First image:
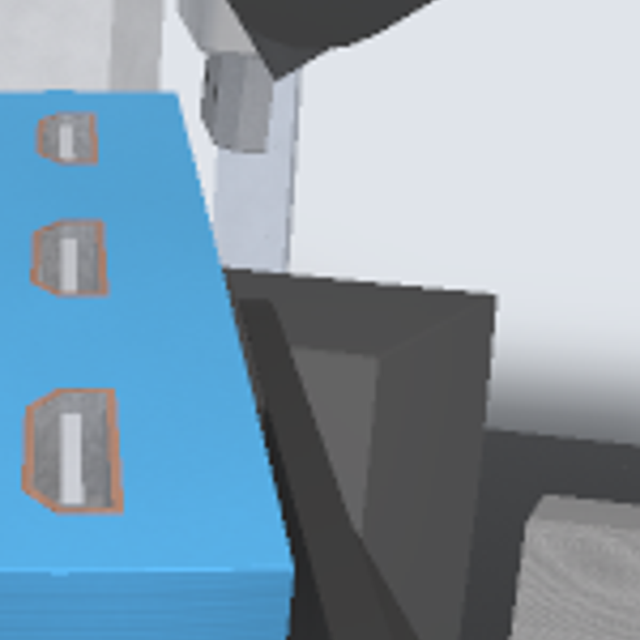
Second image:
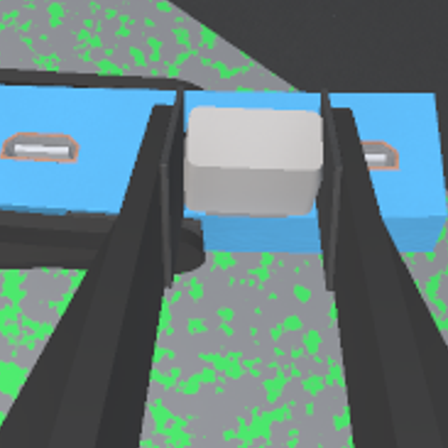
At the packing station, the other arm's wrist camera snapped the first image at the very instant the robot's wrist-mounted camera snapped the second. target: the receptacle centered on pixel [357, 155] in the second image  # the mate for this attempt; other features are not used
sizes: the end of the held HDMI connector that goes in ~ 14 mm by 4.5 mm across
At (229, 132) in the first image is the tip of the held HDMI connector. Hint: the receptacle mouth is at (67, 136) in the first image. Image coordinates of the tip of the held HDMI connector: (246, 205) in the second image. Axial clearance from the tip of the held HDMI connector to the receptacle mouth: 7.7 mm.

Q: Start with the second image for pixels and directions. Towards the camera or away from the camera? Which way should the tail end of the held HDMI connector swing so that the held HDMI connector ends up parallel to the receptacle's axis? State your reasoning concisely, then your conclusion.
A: Tip at (246, 205)
20 mm back along its center line: (252, 158)
If it were straight, that would be at (242, 147)
The difference has a component of 9.4 px towards the camera
At about 5.66 px/mm, that's 9.4 / 5.66 = 1.7 mm
Its tail end leans asin(1.7 / 20) = 5° that way, so its tip points away from the camera
Final answer: away

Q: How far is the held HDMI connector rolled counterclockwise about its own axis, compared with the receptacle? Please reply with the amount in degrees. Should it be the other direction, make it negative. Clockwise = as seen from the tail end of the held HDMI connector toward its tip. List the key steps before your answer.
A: Across its tip, its midline runs from (206, 203) to (286, 206)
Matched to the receptacle, that would run from (206, 203) to (286, 207)
So it's rolled about 1° counterclockwise
Final answer: 1

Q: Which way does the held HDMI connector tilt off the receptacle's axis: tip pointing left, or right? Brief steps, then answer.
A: Tip at (246, 205)
20 mm back along its center line: (252, 158)
If it were straight, that would be at (242, 147)
The difference has a component of 11.2 px right
At about 6.55 px/mm, that's 11.2 / 6.55 = 1.7 mm
Its tail end leans asin(1.7 / 20) = 5° that way, so its tip points left
Final answer: left

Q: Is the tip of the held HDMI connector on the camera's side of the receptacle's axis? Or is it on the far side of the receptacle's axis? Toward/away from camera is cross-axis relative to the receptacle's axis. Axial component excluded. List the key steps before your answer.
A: The second image: tip at (246, 205), receptacle at (357, 155)
The first image: tip at (229, 132), receptacle at (67, 136)
Let g be the gap along the axis, d the offset away from the second image's camera, and s the offset to the right in the second image
s ≈ -19.5 mm
In the second image it looks -11.9 mm out along the axis: 0.51 g + 0.86 d + 0.11 s = -11.9
In the first image it looks 0.4 mm out along the axis: 0.94 g + 0.02 d + 0.34 s = 0.4
Solving: g = 7.8 mm, d = -16.0 mm
Final answer: camera's side

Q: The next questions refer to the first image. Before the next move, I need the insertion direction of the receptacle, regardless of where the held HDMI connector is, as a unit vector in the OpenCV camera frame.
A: [0.00, 0.94, 0.33]

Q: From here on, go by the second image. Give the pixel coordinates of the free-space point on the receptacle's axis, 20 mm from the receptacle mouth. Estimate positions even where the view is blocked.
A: (366, 96)

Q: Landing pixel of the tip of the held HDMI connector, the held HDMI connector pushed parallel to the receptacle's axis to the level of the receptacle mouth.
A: (247, 224)

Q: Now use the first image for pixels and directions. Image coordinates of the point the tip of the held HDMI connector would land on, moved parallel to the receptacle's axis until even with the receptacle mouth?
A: (226, 209)

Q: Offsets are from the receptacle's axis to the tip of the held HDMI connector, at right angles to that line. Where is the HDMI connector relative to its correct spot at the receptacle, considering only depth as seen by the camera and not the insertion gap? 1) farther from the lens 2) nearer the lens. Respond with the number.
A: 2

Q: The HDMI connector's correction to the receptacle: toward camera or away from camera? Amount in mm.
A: Away from camera, 19.5 mm.
